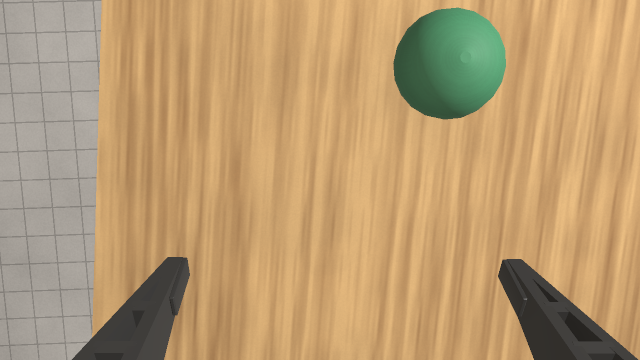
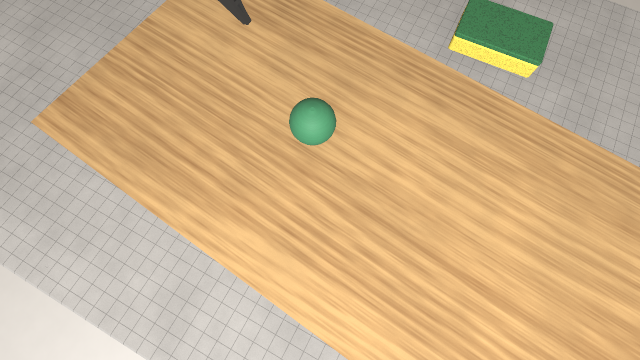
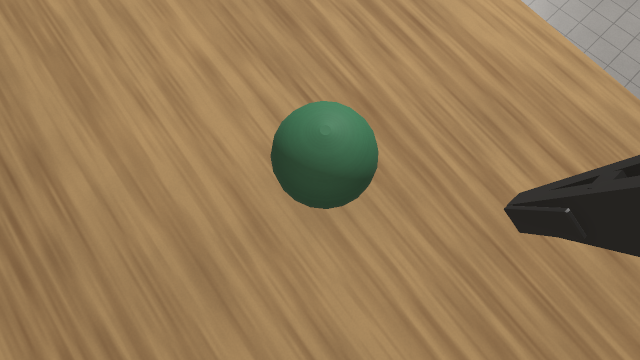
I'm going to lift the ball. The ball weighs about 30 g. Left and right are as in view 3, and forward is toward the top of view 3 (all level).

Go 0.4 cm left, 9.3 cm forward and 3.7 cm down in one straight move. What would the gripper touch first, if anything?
Nothing
